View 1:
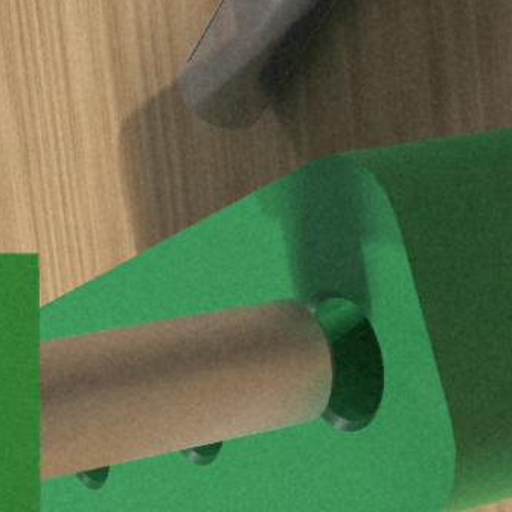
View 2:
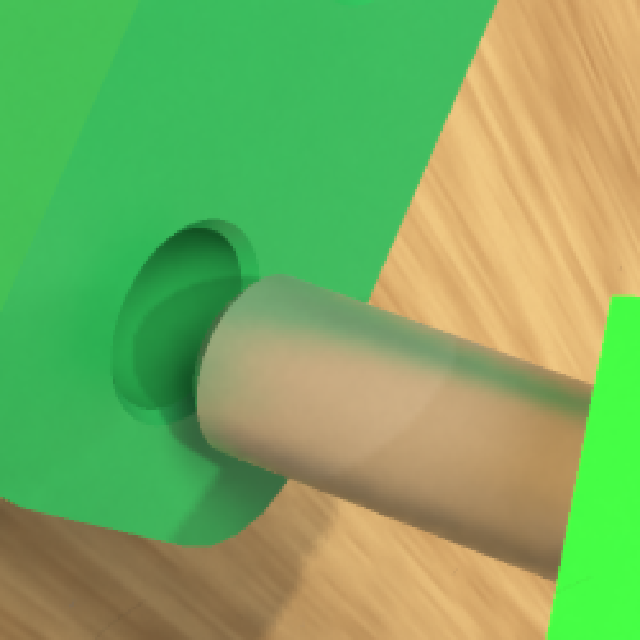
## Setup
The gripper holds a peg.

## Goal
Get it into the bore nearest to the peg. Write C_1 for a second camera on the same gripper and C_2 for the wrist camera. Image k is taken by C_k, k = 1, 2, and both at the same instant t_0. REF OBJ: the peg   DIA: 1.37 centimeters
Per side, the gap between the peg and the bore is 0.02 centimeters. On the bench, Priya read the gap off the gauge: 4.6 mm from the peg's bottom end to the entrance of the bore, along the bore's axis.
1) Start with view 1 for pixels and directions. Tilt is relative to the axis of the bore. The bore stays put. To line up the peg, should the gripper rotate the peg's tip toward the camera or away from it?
Rotate the tip 2° away from the camera.

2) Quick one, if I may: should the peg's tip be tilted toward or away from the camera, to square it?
Away

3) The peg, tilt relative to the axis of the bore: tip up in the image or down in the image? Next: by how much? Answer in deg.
down, 1 deg

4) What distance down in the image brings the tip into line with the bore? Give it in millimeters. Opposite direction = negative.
1.1

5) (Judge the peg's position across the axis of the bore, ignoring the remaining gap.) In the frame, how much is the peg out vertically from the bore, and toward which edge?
1.1 mm, toward the top edge

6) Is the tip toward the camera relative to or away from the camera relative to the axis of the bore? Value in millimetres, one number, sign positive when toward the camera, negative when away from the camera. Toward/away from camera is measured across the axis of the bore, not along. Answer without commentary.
0.8

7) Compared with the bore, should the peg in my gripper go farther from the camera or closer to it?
It should go farther from the camera.
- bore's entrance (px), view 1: (337, 361)
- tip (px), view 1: (305, 358)
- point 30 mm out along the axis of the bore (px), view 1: (98, 414)
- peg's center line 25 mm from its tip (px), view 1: (99, 398)
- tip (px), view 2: (241, 358)
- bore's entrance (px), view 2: (188, 323)
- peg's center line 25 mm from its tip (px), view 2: (540, 470)
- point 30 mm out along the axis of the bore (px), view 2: (538, 466)
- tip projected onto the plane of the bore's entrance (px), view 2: (191, 337)
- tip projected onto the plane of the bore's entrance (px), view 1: (339, 350)
